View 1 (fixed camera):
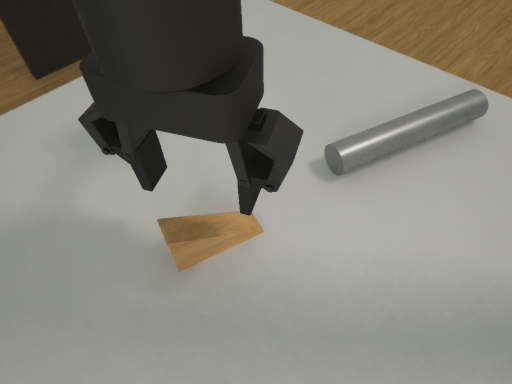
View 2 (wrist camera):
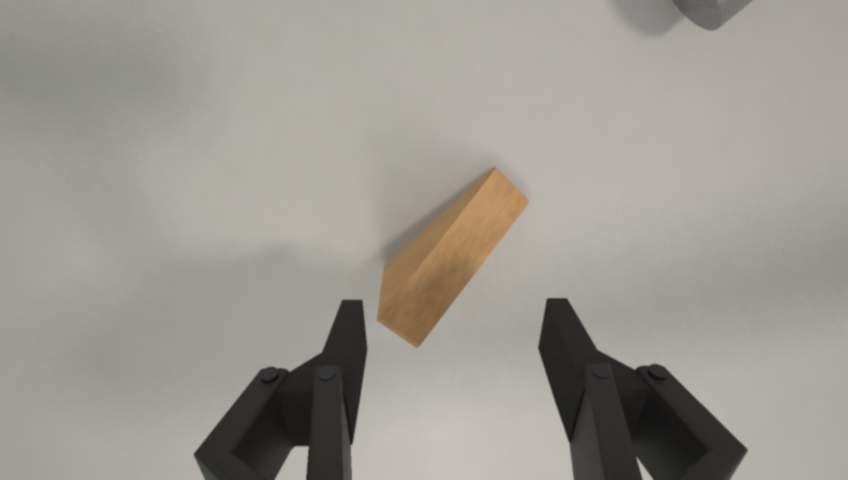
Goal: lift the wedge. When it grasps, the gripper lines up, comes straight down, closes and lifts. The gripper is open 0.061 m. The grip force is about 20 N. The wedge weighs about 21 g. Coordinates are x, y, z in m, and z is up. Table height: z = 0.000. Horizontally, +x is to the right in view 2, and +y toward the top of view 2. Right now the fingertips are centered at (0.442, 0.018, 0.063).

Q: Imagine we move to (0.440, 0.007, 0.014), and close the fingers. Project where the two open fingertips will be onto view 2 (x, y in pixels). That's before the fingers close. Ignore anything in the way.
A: (376, 270) and (510, 269)

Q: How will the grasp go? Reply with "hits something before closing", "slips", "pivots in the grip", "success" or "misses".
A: success
